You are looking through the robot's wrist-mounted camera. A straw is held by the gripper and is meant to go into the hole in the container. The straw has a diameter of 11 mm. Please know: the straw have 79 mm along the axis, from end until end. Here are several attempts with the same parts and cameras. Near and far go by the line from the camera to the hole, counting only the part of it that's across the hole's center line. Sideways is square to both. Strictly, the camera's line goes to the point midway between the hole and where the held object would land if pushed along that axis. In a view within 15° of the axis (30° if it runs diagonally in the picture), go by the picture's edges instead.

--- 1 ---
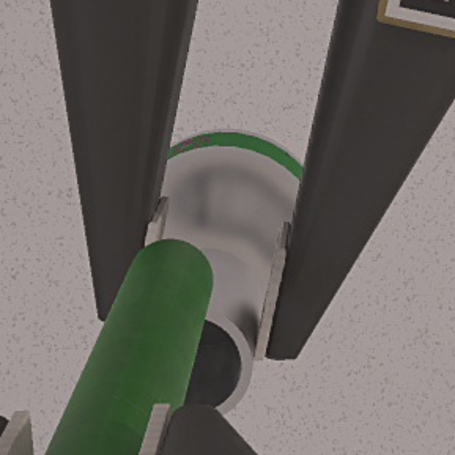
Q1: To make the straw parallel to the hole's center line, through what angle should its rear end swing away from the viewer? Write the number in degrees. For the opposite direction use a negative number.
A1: 0

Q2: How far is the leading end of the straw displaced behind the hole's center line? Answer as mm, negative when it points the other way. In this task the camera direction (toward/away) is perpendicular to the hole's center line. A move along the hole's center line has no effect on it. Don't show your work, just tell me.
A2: -13.3
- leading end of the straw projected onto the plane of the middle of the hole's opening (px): [177, 262]
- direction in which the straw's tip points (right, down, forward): [0.00, -0.22, 0.98]

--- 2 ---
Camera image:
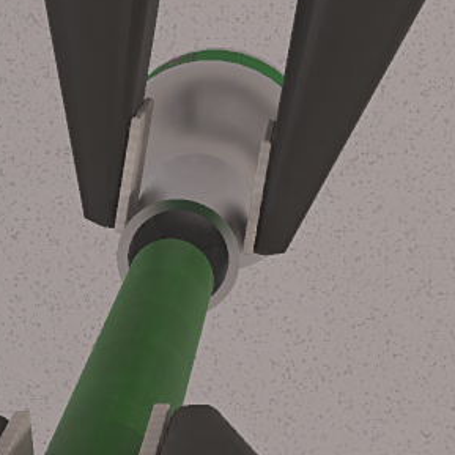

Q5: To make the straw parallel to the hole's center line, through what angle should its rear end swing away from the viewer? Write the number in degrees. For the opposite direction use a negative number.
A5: 0

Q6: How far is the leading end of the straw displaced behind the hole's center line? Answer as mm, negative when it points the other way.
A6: 0.0
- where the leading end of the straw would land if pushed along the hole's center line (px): [178, 259]
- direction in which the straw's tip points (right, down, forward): [0.00, -0.22, 0.98]

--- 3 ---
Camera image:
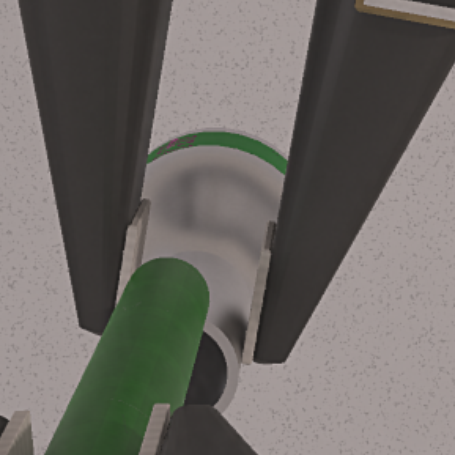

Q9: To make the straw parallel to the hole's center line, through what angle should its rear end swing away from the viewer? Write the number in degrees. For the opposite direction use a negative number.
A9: 2

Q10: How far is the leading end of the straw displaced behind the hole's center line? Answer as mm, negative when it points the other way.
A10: -9.8
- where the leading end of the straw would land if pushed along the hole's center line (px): [168, 295]
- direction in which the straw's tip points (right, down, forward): [-0.01, -0.18, 0.98]

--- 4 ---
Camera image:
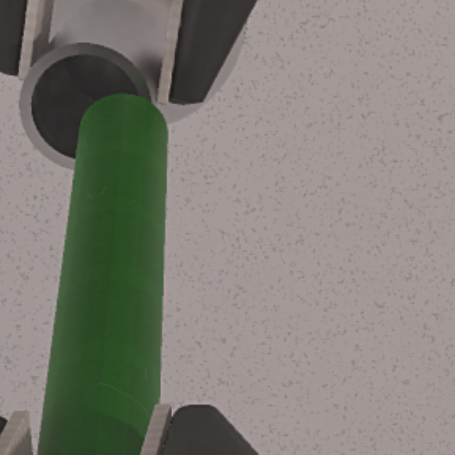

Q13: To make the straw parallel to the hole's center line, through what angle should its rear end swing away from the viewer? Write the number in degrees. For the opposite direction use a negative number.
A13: -11

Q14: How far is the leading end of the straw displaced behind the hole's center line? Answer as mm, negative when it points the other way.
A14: 0.2
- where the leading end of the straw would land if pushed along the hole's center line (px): [126, 128]
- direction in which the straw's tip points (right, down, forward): [-0.08, -0.50, 0.86]

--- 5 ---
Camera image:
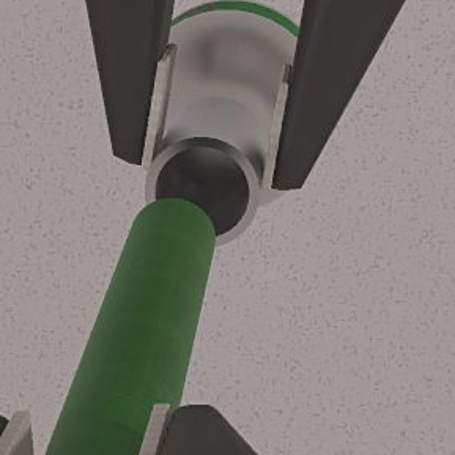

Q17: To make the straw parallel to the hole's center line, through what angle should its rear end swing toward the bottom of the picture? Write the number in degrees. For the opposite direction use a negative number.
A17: -3

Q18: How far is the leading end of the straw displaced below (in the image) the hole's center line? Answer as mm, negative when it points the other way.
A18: -0.9
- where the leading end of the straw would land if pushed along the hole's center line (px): [190, 187]
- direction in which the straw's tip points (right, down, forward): [0.00, -0.30, 0.96]

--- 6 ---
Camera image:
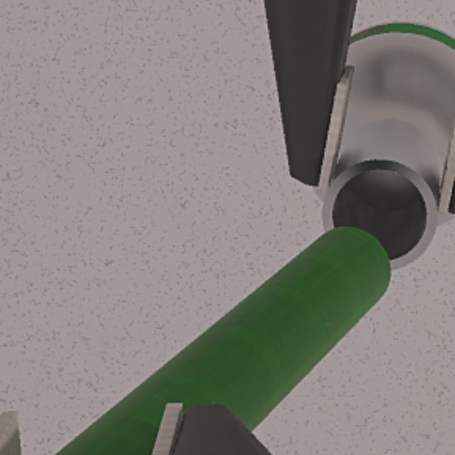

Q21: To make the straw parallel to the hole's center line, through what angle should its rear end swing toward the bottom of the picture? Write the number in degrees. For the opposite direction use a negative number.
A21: -2

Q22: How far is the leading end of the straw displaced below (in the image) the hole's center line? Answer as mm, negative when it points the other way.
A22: -0.5
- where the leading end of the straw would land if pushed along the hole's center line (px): [363, 212]
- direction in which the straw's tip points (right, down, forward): [0.32, -0.24, 0.92]

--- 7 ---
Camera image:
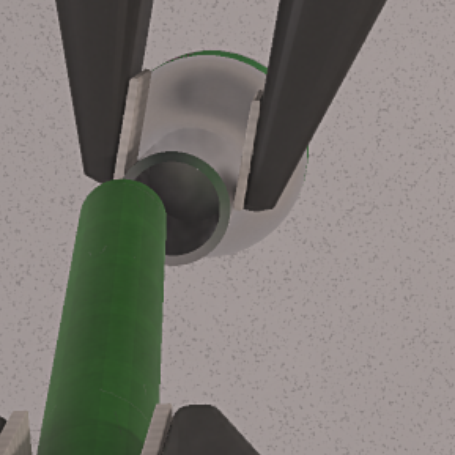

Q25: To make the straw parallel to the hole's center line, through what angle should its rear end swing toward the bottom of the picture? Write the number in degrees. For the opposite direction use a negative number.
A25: -11

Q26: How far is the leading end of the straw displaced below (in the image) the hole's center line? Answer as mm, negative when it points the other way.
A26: -2.7
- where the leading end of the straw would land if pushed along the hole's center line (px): [146, 190]
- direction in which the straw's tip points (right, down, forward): [-0.09, -0.33, 0.94]

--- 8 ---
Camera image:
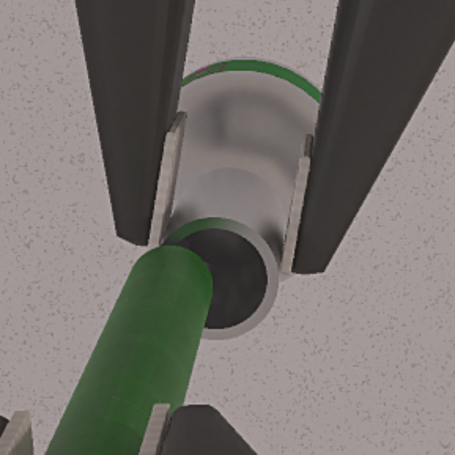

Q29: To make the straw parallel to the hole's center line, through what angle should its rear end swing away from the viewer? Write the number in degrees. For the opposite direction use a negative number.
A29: 1

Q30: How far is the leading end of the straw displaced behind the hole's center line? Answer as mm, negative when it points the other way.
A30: 2.0
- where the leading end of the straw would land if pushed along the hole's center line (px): [172, 281]
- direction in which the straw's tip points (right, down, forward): [-0.01, -0.20, 0.98]
